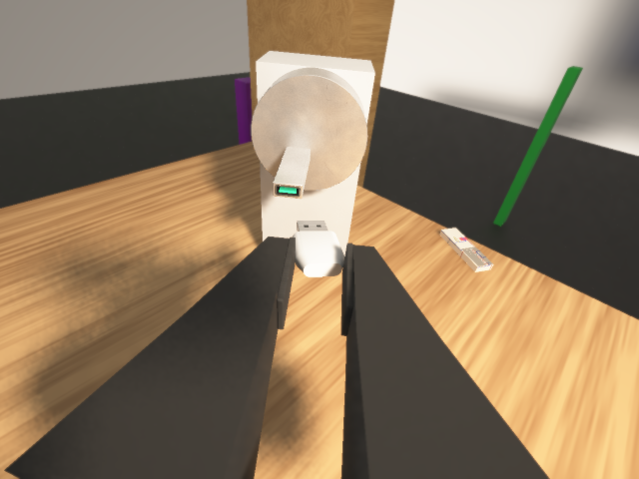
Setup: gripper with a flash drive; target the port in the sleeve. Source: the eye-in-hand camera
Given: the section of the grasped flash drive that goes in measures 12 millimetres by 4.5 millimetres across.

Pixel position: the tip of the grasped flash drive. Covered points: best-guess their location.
[310, 224]

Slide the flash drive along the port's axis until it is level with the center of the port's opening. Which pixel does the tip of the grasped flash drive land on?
[317, 177]

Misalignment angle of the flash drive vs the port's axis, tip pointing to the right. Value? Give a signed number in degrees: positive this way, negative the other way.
-10

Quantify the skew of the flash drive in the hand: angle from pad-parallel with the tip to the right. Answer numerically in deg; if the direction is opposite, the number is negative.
-12

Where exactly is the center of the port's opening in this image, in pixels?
[287, 191]

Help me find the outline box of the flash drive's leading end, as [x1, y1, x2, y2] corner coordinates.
[296, 220, 324, 229]

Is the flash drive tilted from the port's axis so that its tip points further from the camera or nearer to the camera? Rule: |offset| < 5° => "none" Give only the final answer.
Further

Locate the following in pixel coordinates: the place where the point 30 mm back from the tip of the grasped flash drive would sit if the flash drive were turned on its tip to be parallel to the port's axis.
[303, 272]

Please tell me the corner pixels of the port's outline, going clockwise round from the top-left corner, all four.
[276, 186], [298, 188], [298, 195], [276, 193]

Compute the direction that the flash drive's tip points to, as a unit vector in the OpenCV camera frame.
[-0.15, -0.49, 0.86]

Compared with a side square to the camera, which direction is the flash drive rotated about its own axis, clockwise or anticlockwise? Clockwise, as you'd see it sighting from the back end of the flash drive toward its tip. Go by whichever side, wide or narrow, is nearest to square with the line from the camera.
Clockwise

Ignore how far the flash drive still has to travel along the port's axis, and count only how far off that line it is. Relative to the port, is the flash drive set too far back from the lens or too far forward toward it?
Too far forward toward the lens, 12.5 mm.

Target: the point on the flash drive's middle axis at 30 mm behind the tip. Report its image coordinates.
[321, 263]
